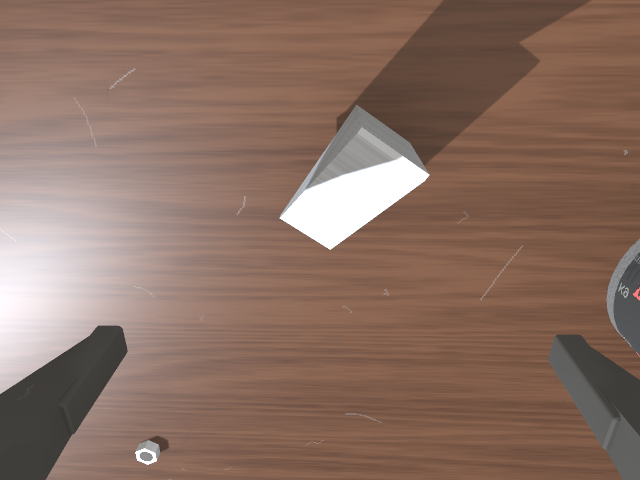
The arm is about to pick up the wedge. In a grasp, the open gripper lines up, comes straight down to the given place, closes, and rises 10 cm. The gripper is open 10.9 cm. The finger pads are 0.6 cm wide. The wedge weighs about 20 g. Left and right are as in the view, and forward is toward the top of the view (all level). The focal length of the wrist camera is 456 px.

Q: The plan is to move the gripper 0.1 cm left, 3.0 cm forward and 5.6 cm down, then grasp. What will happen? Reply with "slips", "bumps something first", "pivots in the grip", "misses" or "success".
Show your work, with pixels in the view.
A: Open fingertips: [175, 167] and [496, 170]
Their height above the table: 0.6 cm
Way in: clear.
The fingers overlap it by 2.9 cm from their tips.
Width at the pads: 2.9 cm
Once gripped, the pads press on it about 10° from head-on.
Weight: about 20 g
Center of mass: [355, 175], 0.2 cm horizontally from the middle of where it's gripped
The pads can hold that.
Answer: success
